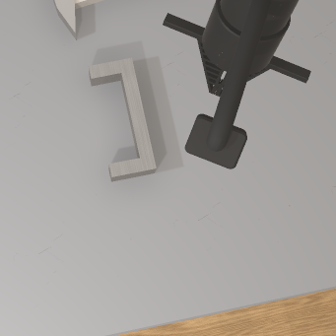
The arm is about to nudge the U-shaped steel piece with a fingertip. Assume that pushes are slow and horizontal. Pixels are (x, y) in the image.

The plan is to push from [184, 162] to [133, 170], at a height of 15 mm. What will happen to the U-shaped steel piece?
It slides, and turns clockwise by about 20° (seen from above).

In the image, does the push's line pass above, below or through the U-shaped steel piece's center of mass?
Below it

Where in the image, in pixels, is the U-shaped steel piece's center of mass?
[129, 118]
